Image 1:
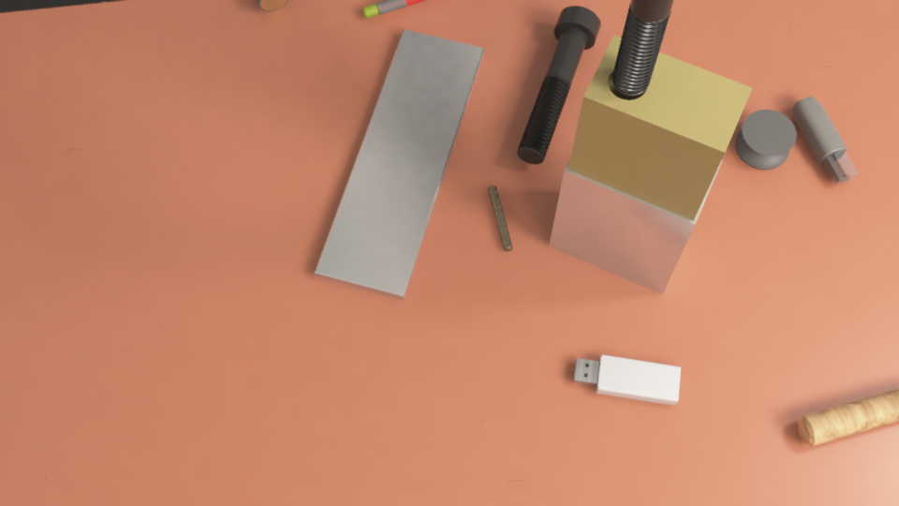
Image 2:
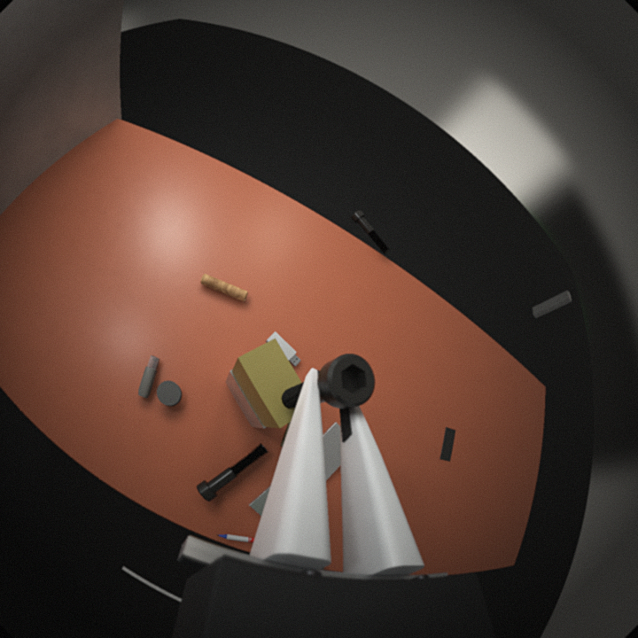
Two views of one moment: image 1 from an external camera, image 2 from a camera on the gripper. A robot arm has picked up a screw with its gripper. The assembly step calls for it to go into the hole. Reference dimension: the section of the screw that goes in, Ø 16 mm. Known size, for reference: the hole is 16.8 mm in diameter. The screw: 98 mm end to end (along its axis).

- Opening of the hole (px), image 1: (627, 83)
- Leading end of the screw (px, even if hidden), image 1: (630, 81)
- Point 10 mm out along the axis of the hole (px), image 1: (631, 69)
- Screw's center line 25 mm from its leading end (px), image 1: (640, 45)
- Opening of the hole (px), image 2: (291, 398)
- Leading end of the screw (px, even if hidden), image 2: (291, 397)
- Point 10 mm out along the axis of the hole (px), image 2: (295, 397)
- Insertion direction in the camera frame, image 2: [-0.37, 0.35, 0.86]
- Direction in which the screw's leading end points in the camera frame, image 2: [-0.37, 0.34, 0.86]
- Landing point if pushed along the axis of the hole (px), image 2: (291, 398)
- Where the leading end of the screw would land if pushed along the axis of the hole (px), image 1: (629, 83)
